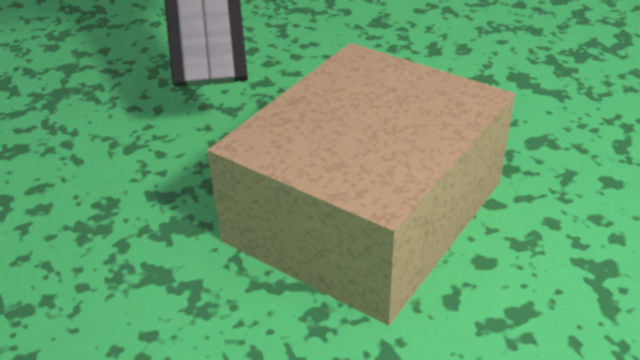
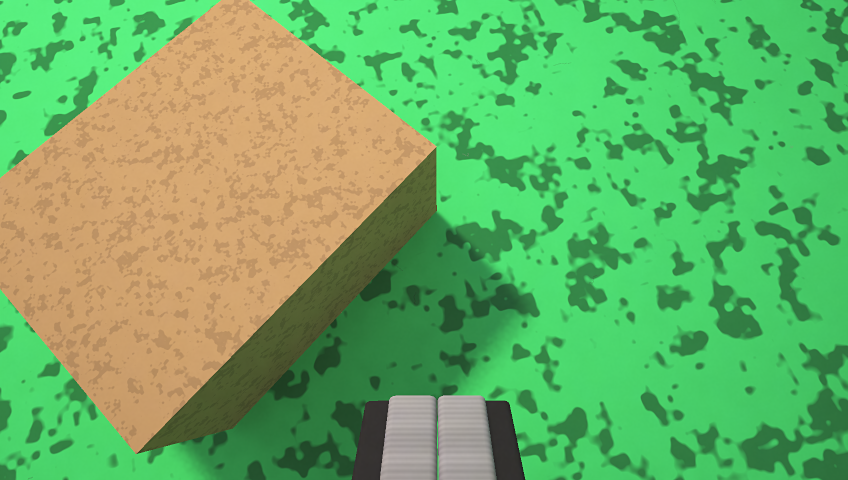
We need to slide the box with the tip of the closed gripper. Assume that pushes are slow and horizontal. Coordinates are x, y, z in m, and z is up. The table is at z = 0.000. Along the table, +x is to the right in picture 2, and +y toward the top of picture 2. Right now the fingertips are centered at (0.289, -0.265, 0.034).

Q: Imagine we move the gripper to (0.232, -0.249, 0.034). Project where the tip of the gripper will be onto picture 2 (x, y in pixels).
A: (194, 344)

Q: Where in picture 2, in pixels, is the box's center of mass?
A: (233, 215)

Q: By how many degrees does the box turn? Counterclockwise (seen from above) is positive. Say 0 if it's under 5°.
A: -22

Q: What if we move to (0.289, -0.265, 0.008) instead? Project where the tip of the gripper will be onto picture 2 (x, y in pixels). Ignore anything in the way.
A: (437, 408)

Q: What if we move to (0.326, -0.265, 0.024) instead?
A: (591, 413)

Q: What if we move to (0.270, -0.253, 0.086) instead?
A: (276, 353)
